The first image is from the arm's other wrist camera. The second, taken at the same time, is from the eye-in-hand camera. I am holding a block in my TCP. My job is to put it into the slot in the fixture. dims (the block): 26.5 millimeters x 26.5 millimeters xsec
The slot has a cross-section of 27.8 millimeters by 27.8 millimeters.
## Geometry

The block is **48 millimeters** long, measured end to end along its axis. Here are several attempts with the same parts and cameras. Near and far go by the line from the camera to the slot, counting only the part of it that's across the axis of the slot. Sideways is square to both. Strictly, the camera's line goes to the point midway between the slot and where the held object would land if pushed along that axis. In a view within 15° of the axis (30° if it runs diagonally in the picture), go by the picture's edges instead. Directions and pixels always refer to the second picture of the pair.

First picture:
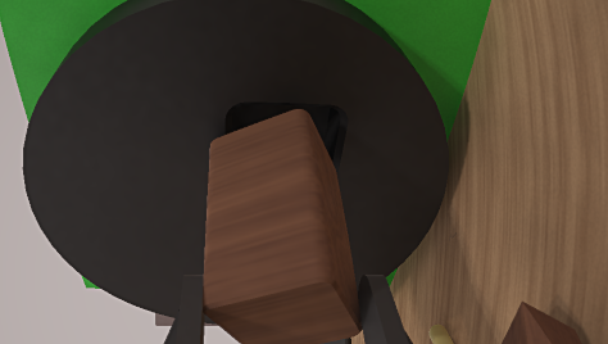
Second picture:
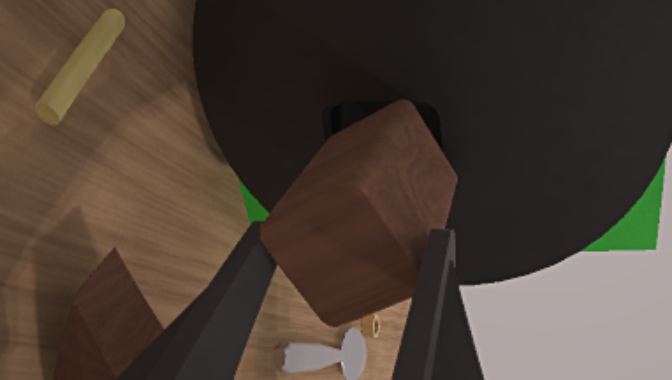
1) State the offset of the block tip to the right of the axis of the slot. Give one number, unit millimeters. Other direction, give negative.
+2.3
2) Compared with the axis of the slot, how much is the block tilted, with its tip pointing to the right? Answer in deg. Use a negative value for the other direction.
+2.3
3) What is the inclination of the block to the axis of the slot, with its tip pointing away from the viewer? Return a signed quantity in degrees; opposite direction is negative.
+5.7
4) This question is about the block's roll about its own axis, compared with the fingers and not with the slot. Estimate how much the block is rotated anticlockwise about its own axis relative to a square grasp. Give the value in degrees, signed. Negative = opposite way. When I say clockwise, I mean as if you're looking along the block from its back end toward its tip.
+27.5
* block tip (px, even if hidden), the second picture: [391, 161]

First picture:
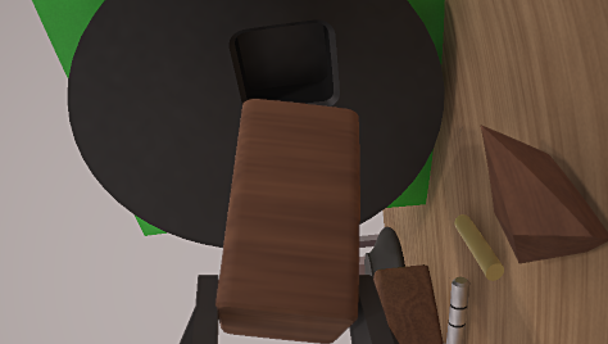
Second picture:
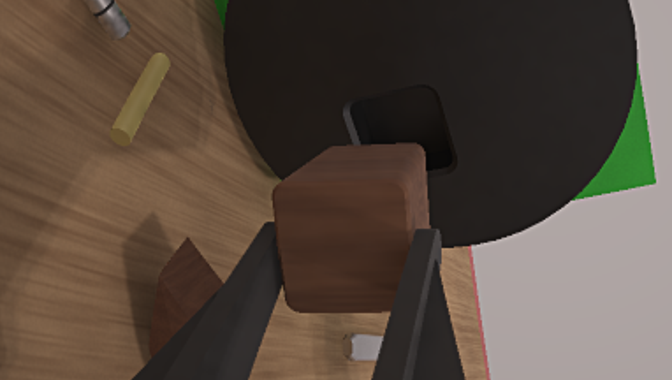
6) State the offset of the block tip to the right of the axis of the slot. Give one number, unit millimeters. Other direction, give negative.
-0.1
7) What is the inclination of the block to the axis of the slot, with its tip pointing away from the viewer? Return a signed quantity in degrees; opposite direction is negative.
+18.9
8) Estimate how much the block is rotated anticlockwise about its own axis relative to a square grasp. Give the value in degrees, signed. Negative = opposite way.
+1.9
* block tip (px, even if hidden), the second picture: [377, 194]

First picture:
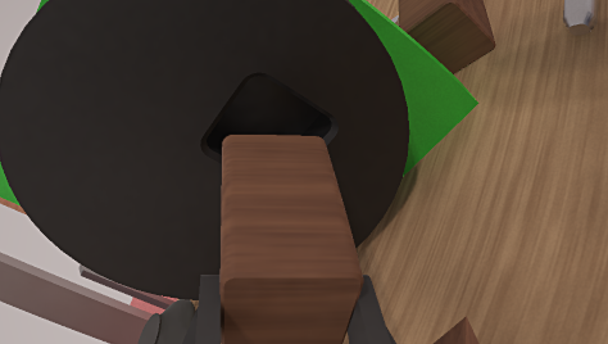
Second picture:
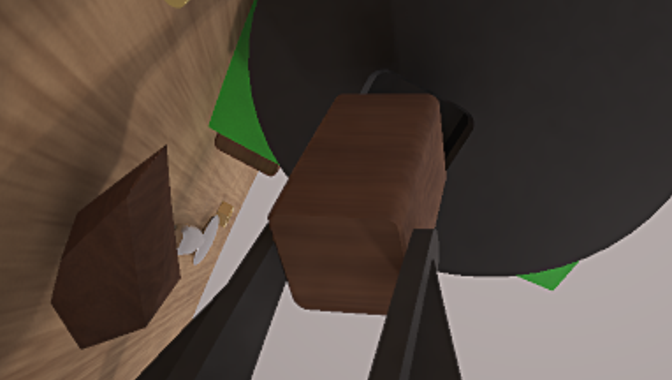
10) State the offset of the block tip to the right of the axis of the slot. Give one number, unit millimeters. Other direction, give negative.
-2.6
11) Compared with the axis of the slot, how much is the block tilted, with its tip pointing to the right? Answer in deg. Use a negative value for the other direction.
+1.7
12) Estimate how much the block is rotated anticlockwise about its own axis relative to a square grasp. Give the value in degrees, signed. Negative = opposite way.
0.0
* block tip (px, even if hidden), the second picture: [391, 139]

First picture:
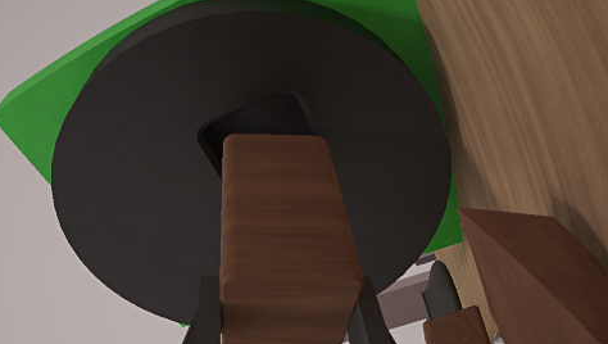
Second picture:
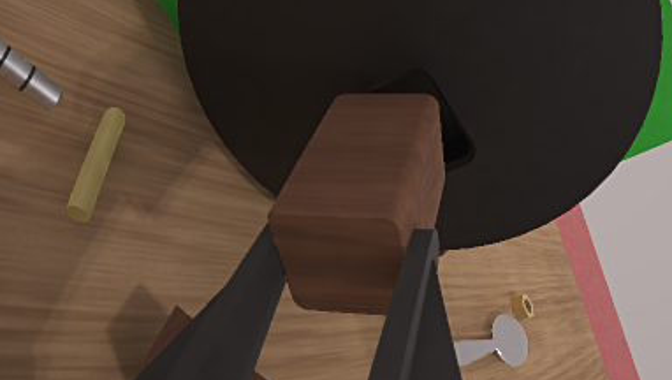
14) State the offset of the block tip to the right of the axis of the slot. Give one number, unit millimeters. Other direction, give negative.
-2.5
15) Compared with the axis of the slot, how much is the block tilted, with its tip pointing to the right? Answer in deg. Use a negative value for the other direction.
-0.2
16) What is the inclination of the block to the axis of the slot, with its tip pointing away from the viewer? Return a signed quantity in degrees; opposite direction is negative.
+0.4
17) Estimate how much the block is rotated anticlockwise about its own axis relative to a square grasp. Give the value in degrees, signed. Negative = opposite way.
0.0
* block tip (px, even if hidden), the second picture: [390, 140]
